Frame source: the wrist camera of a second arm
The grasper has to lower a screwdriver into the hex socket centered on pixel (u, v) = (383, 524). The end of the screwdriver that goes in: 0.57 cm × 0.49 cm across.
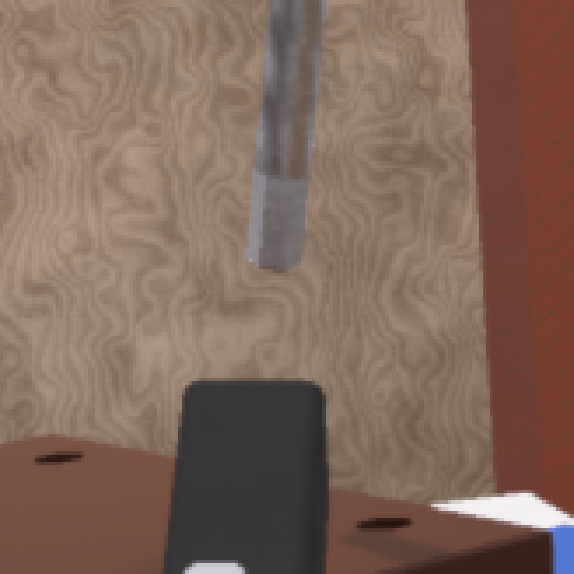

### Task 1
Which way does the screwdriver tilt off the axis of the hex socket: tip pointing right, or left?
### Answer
left
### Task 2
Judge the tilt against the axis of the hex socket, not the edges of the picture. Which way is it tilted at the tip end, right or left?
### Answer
left
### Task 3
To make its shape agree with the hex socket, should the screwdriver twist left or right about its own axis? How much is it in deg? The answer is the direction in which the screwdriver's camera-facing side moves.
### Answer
Can't tell exactly from this view: somewhere between 25 degrees left and 5 degrees right. I'd look again from closer, or from another side.
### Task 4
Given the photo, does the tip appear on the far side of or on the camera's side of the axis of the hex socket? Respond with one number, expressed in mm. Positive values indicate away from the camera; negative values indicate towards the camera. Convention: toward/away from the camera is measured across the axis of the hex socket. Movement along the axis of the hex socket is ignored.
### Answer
9.9
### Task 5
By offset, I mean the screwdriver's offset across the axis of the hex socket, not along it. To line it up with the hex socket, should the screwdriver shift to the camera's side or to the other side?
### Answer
the camera's side
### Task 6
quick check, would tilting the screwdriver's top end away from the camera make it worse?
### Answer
no
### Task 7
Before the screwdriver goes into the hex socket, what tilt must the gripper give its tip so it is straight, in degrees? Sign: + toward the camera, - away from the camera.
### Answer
+11°
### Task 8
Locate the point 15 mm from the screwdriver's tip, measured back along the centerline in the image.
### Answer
[286, 121]
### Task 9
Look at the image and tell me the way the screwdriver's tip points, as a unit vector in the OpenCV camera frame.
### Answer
[-0.12, 0.91, 0.41]
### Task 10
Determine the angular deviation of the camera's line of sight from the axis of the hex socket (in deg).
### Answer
77
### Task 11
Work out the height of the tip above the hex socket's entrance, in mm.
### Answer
25.8
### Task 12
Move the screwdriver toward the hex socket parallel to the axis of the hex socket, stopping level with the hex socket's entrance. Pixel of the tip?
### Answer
[291, 510]
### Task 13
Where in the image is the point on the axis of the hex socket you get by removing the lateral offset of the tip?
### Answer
[366, 269]
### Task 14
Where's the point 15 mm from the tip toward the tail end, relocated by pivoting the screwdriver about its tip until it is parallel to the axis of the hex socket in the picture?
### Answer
[261, 115]
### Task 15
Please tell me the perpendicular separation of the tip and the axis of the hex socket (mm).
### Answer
13.6
